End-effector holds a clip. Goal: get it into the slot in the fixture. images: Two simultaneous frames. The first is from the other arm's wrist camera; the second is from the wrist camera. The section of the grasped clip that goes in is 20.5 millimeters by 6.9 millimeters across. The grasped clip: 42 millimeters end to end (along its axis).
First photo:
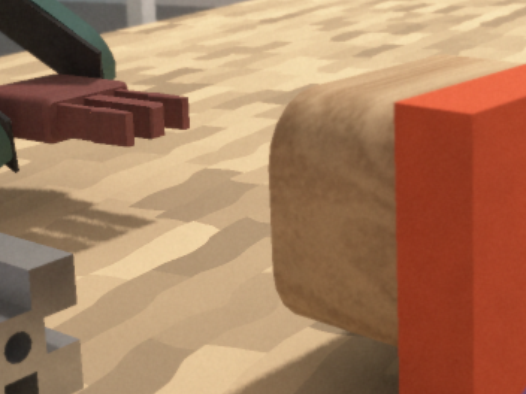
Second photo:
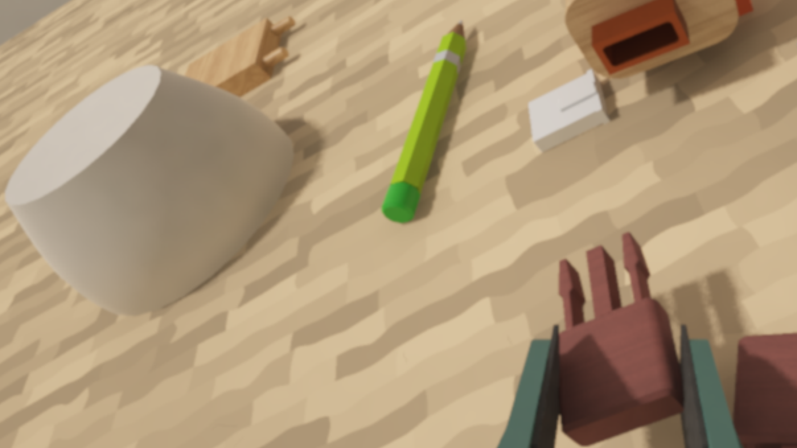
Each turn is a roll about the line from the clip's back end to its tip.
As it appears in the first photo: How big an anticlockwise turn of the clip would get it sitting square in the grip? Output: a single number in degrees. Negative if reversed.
25.6

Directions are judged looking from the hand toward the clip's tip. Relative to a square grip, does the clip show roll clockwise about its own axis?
no
